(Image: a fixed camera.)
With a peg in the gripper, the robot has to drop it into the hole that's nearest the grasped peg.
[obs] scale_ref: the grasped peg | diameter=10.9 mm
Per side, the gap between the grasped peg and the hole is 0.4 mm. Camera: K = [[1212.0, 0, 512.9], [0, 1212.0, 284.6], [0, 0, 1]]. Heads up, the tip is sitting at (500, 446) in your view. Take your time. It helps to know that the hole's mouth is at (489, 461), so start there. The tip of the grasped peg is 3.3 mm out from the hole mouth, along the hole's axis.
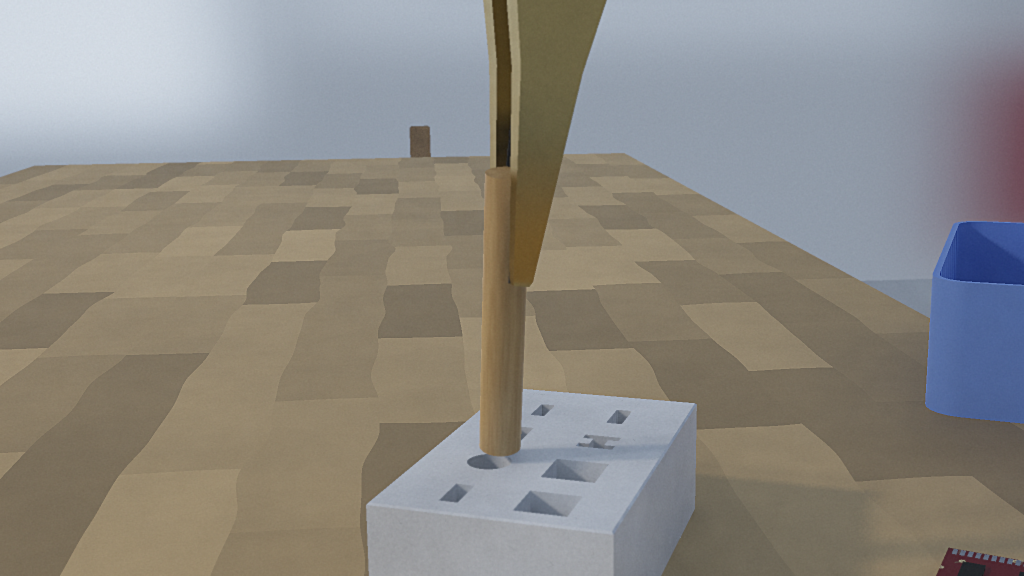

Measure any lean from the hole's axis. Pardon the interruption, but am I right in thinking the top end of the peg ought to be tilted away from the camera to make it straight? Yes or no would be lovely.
Yes

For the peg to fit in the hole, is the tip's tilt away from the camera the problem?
Yes

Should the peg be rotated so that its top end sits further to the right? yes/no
no

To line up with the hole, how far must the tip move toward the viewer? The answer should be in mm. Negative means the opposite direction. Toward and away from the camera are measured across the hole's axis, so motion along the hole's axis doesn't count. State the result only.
3

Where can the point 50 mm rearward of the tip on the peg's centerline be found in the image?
(505, 267)

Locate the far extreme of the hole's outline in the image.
(489, 453)

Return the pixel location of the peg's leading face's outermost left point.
(479, 445)

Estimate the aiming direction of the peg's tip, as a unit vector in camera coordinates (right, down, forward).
[-0.03, 0.93, 0.37]

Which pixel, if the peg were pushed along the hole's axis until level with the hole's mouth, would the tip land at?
(500, 457)
